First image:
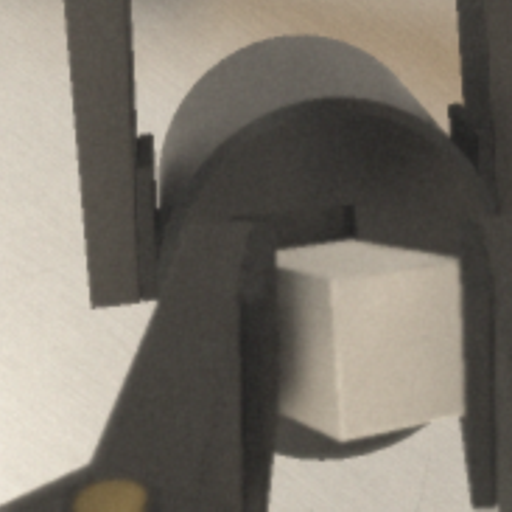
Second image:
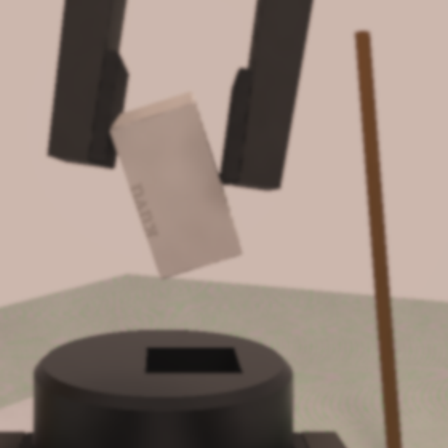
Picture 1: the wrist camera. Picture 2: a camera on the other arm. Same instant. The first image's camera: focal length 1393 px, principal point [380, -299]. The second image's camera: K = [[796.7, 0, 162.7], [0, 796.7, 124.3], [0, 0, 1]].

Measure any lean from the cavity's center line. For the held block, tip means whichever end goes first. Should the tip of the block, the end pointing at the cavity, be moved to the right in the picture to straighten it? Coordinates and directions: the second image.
No
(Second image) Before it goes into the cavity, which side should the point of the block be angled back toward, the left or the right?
It should be angled back toward the left.
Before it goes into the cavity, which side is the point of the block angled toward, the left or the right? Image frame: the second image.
It's angled toward the right.
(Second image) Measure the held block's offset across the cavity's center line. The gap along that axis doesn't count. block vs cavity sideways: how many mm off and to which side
1.5 mm, right
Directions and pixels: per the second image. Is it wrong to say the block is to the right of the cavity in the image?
No
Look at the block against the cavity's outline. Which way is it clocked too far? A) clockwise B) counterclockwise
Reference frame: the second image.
A
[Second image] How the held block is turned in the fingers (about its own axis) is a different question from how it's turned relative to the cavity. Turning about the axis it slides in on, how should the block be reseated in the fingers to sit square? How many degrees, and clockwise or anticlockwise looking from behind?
4 degrees clockwise
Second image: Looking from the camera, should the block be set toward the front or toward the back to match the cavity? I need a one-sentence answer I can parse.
It should be set toward the back.
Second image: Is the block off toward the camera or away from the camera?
toward the camera
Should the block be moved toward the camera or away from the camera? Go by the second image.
away from the camera
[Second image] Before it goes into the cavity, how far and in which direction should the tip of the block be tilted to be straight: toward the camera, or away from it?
11° toward the camera
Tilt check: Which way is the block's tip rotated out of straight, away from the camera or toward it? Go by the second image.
The tip is rotated 11° away from the camera.
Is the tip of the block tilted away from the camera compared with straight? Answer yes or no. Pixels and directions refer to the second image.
yes
